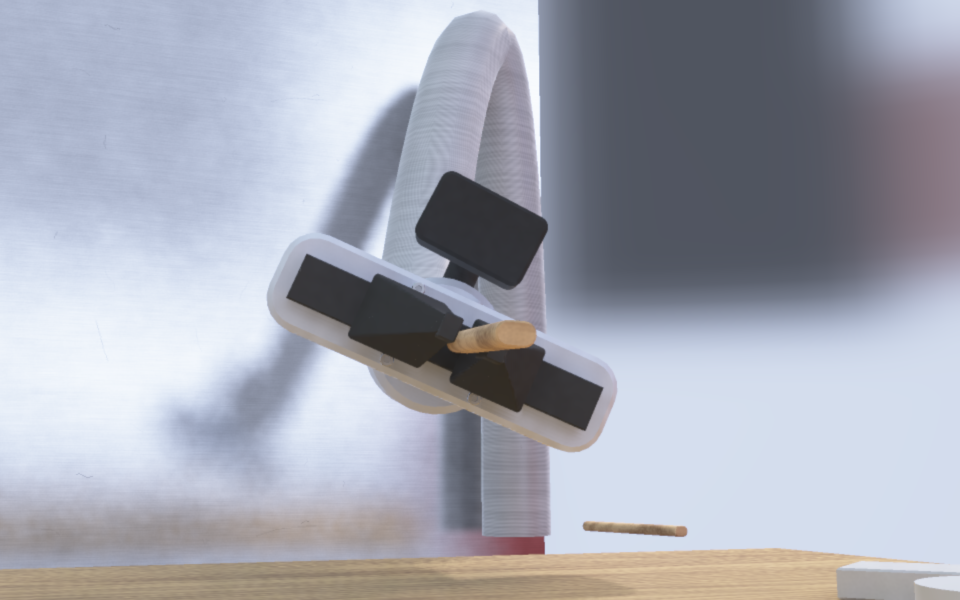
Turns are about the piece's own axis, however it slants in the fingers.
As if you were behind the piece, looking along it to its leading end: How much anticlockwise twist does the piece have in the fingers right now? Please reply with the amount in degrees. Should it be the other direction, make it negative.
-19.1

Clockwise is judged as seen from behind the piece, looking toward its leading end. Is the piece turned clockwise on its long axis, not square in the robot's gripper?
Yes

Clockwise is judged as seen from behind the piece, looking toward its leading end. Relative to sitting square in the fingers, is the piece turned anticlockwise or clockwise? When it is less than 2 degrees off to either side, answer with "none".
Clockwise

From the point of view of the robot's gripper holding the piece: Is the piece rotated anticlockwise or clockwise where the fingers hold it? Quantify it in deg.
19.1 degrees clockwise
